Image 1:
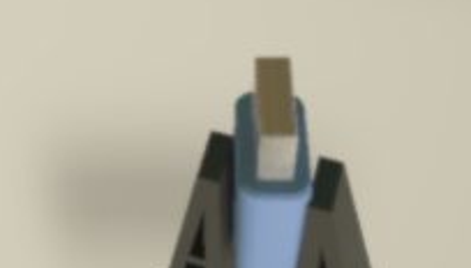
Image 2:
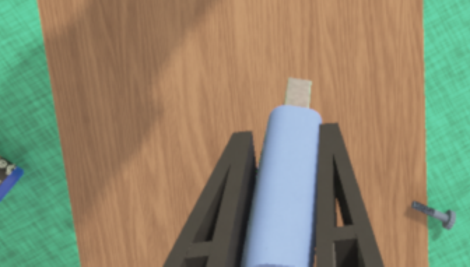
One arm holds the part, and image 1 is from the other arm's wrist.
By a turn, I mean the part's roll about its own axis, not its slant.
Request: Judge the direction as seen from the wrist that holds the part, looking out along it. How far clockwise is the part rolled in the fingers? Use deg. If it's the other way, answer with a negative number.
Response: 16
